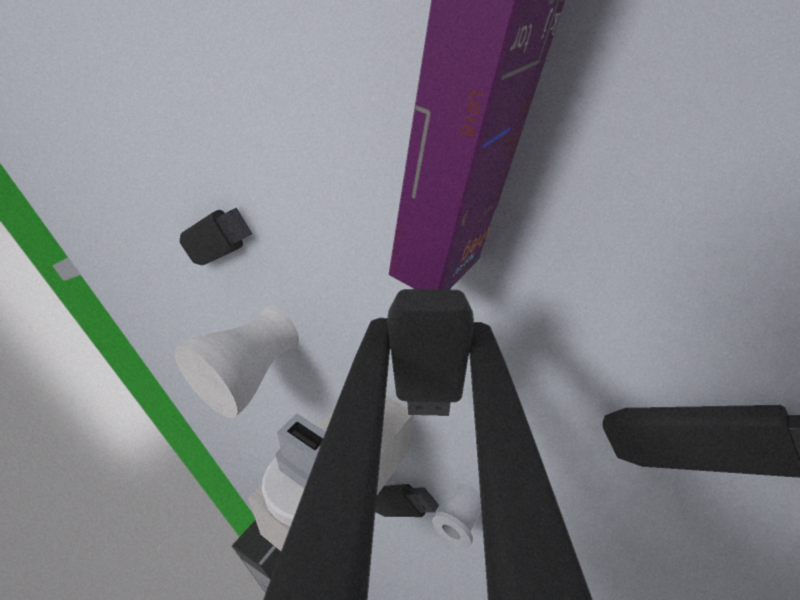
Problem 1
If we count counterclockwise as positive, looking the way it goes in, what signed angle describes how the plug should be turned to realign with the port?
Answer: -30.6°
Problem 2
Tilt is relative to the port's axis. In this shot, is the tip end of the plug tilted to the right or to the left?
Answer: It's tilted to the right.
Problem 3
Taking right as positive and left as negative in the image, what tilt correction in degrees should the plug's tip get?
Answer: -6.2°
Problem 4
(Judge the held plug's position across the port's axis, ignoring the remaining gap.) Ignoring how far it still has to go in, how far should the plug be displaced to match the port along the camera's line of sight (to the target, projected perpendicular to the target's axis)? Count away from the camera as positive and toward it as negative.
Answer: +5 mm
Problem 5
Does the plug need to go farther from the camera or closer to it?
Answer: Farther from the camera, by 5 mm.
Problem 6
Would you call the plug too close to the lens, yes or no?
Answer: Yes
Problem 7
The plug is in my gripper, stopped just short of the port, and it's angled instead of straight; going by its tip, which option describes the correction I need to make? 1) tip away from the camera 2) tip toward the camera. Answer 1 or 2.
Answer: 2
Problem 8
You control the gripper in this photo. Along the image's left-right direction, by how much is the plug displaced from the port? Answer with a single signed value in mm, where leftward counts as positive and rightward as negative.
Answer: -38 mm
